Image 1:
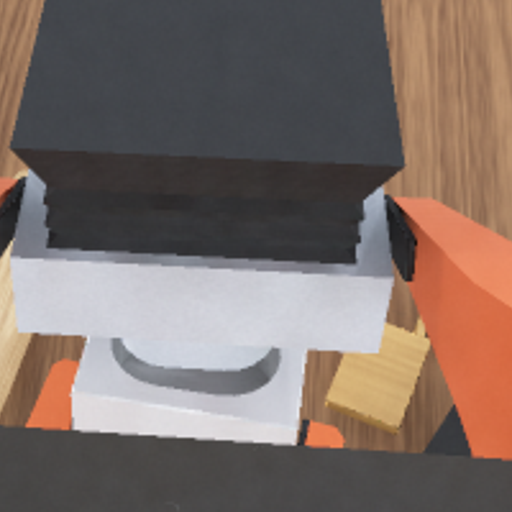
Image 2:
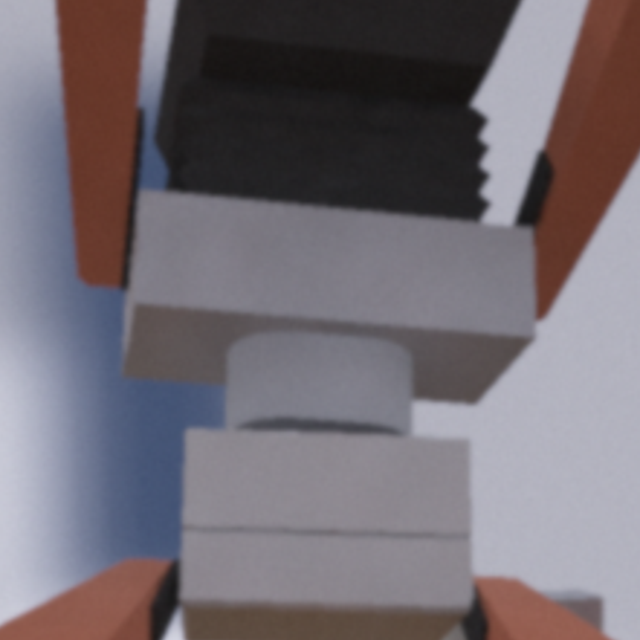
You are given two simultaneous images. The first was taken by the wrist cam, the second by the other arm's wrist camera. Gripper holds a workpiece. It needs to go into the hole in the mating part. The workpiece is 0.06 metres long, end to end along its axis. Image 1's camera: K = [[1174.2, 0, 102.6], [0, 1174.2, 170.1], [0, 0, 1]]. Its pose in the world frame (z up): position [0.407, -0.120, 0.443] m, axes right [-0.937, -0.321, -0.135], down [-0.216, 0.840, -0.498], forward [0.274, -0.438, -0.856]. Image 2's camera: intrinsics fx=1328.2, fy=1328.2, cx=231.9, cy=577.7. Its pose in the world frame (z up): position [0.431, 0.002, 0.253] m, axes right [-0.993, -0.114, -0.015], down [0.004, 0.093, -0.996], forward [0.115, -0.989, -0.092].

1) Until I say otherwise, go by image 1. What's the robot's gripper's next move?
Twist the workpiece 7 degrees clockwise, as seen from its back end. Then push it straight in.
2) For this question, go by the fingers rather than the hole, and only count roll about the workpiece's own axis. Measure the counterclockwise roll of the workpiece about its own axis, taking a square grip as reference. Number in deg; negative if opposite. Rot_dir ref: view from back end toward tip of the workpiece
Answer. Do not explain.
0
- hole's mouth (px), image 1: (195, 346)
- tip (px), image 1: (196, 331)
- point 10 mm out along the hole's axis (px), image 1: (197, 307)
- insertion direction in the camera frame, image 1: [0.02, 0.75, 0.66]
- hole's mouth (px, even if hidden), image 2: (318, 465)
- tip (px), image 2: (319, 439)
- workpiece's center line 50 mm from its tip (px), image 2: (321, 129)
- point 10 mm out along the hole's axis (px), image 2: (319, 399)
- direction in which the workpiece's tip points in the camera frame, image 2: [-0.02, 0.97, -0.24]
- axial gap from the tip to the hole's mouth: 3.9 mm
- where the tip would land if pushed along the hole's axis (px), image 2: (318, 465)
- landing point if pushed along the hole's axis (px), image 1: (195, 346)
